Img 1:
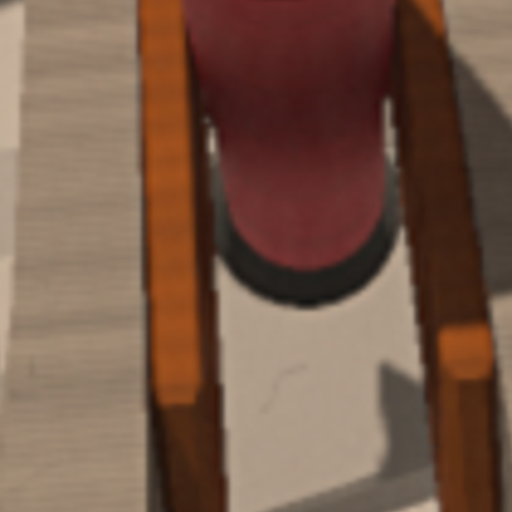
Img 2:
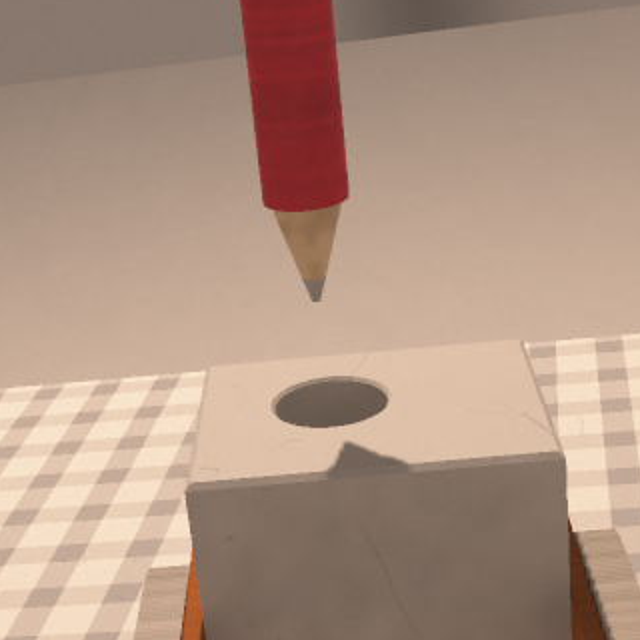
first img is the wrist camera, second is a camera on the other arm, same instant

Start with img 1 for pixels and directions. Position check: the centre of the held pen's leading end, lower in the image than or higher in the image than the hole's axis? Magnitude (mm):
2 mm lower
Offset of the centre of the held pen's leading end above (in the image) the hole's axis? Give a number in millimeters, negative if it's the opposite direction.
-2
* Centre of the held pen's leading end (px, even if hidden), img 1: (307, 215)
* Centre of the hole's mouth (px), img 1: (304, 206)
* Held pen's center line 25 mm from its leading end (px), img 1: (301, 140)
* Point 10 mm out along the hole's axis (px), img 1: (301, 179)
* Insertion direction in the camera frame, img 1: [0.04, 0.38, 0.93]
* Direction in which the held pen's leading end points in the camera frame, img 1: [0.04, 0.38, 0.93]
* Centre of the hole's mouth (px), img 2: (330, 400)
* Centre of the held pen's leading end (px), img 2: (316, 300)
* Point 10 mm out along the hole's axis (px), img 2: (321, 310)
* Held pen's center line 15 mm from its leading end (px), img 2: (301, 152)
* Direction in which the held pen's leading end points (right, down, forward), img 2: [0.09, 0.92, 0.38]
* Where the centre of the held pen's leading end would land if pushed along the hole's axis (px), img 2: (327, 410)
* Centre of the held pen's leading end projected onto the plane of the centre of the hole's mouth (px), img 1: (310, 245)
